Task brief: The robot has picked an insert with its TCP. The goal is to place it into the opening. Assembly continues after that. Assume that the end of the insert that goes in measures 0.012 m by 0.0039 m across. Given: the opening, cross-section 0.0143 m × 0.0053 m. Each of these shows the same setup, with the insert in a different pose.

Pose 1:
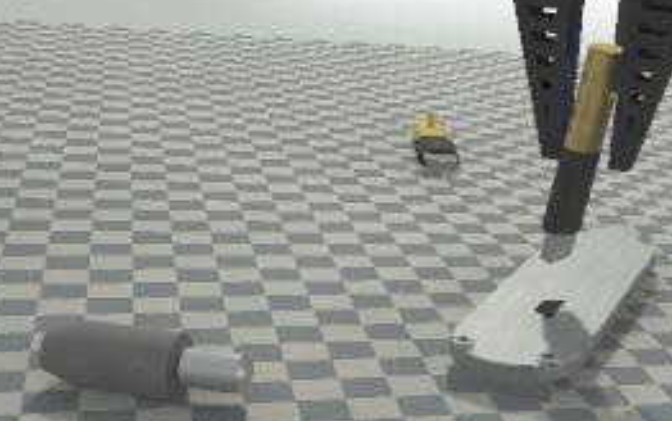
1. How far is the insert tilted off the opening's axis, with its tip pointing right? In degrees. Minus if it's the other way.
-8
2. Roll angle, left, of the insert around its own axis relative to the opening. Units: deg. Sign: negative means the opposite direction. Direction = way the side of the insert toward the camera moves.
+12
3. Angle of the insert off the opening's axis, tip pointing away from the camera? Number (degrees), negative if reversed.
+1
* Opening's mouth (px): (548, 307)
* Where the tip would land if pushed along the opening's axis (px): (548, 300)
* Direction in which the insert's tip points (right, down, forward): [-0.27, 0.90, 0.34]

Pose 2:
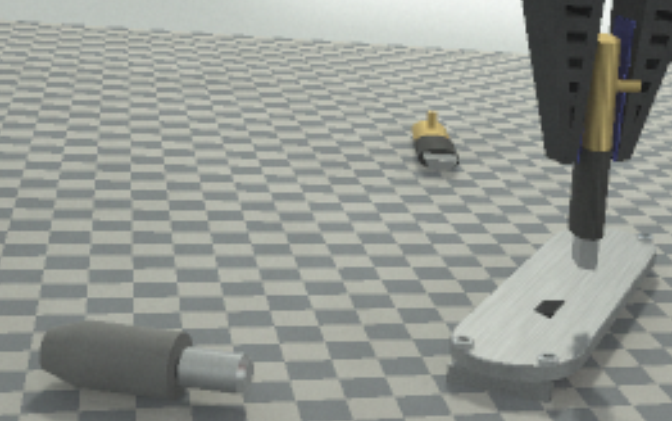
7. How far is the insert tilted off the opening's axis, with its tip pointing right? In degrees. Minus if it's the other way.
+1
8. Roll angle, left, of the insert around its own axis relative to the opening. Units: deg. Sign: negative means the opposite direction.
-28
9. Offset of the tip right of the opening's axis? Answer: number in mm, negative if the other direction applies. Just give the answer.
+7.1
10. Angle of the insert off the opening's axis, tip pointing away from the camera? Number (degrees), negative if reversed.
+1
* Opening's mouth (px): (548, 307)
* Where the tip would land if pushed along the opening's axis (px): (576, 319)
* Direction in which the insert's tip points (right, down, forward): [-0.10, 0.93, 0.35]

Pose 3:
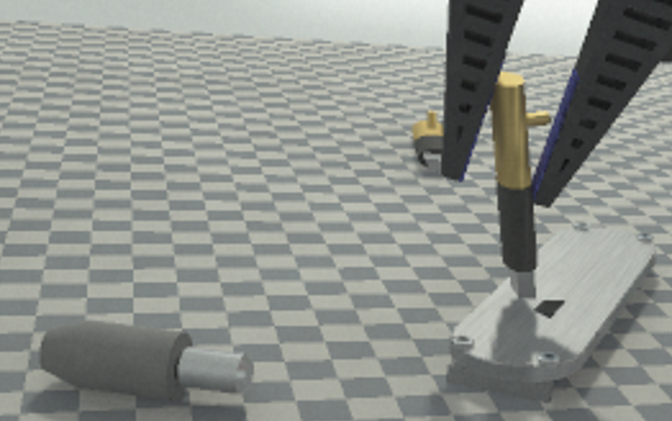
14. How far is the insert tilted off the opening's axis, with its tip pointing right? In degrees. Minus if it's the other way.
+9
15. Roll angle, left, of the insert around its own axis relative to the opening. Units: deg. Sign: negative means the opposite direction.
-33
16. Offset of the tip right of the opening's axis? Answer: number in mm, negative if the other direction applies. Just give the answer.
-6.8
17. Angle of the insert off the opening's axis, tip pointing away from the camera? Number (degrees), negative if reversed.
+5
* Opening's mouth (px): (548, 307)
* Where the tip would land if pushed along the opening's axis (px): (521, 301)
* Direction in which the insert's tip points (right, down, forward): [0.03, 0.91, 0.42]

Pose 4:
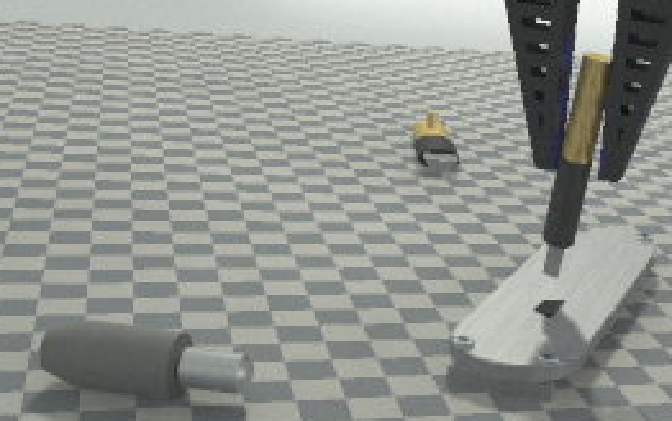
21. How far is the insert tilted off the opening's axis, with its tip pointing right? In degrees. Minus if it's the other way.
-7
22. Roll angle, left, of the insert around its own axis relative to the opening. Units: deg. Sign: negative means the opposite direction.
-13
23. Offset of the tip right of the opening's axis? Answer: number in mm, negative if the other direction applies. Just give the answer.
-0.3
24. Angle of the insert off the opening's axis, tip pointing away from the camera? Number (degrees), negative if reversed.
-2
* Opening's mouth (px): (548, 307)
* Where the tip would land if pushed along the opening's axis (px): (547, 303)
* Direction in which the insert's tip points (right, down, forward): [-0.24, 0.93, 0.29]

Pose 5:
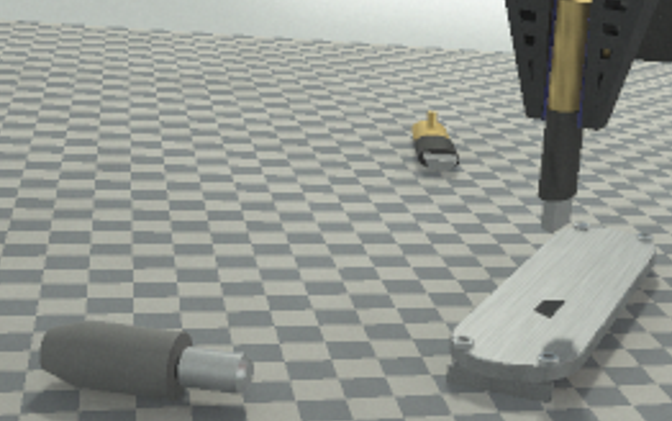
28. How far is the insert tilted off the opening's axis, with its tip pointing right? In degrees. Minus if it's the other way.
0
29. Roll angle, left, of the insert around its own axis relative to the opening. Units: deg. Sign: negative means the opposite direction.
+5
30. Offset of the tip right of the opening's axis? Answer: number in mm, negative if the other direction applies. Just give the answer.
-0.7
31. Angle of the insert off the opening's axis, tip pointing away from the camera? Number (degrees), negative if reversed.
0
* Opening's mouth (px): (548, 307)
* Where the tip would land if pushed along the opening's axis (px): (544, 311)
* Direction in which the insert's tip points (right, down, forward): [-0.12, 0.93, 0.34]
